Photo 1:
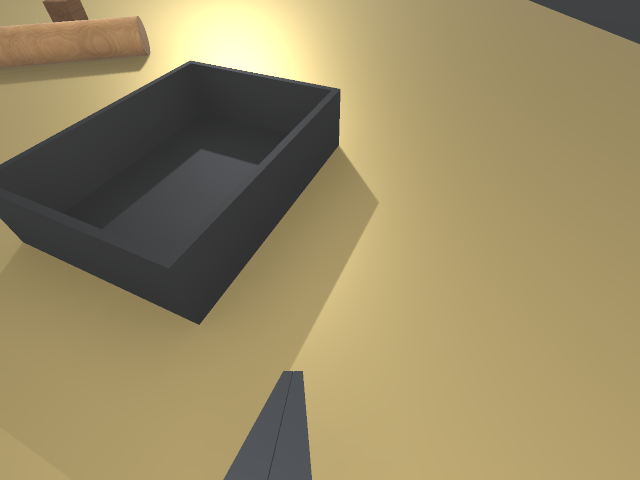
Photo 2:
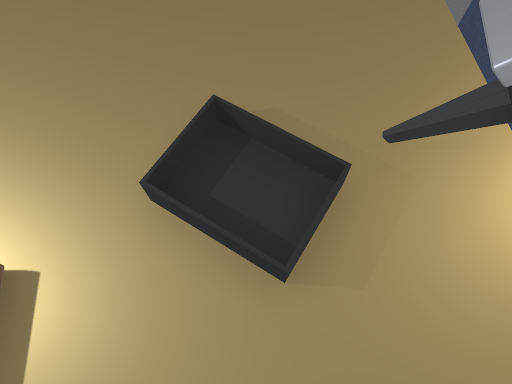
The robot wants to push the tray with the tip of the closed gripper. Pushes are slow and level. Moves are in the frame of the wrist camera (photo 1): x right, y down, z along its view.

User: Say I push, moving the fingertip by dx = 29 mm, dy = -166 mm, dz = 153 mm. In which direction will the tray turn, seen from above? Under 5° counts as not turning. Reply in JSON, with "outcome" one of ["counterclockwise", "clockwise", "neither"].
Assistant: {"outcome": "neither"}

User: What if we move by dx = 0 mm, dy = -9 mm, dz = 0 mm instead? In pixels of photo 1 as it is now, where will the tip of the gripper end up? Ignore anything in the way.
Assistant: [294, 361]

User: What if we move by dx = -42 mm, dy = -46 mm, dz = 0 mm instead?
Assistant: [157, 240]
